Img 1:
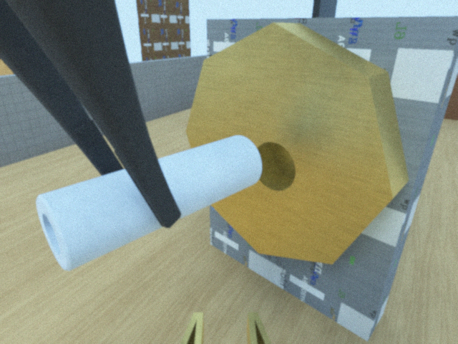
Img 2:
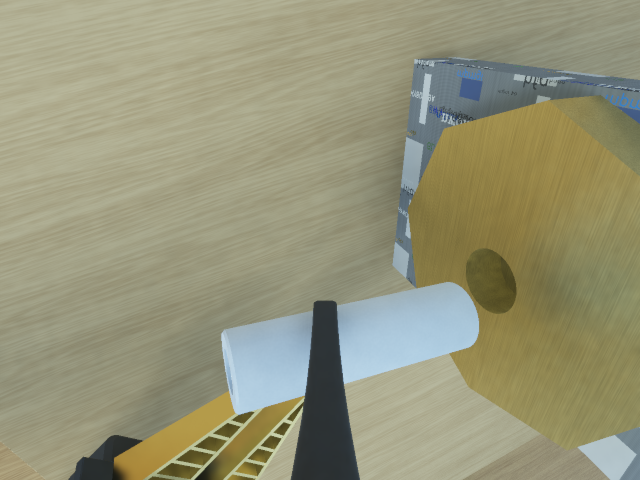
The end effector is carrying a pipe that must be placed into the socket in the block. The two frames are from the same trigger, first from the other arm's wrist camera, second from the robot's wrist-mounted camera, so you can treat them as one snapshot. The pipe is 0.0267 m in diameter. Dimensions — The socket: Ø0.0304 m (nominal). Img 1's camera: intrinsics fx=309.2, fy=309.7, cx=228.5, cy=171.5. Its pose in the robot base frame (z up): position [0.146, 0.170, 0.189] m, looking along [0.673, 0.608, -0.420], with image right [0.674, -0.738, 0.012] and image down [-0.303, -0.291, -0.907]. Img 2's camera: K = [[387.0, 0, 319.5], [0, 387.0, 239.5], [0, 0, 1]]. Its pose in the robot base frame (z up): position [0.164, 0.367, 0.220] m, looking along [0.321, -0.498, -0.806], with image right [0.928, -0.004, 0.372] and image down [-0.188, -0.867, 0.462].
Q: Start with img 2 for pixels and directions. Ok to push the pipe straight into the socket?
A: Not yet. Tilt the pipe's tail end 2 degrees down in the image and 2 degrees away from the camera, pivoting on its tip. Shift the pipe 9 mm up in the image and 9 mm away from the camera. Then push it straight in.
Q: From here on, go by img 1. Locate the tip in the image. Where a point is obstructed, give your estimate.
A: (241, 160)
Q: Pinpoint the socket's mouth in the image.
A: (273, 166)
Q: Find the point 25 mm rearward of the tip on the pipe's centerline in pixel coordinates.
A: (204, 175)
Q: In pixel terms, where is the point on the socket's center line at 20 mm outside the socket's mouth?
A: (252, 177)
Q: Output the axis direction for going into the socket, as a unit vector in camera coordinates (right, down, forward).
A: [0.67, -0.30, 0.67]
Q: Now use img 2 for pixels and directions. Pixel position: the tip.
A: (454, 314)
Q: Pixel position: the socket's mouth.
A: (489, 281)
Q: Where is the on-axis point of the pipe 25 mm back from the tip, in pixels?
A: (401, 328)
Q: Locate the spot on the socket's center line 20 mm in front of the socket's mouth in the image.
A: (453, 291)
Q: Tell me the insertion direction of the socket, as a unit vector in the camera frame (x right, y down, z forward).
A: [0.93, -0.19, 0.32]
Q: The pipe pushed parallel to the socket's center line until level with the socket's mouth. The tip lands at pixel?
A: (510, 297)
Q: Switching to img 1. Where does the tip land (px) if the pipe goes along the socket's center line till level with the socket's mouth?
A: (274, 146)
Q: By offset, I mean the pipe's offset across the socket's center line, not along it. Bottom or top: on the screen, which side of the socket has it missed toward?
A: top
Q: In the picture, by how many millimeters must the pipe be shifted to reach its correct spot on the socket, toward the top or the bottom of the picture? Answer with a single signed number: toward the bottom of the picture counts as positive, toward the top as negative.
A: +10 mm
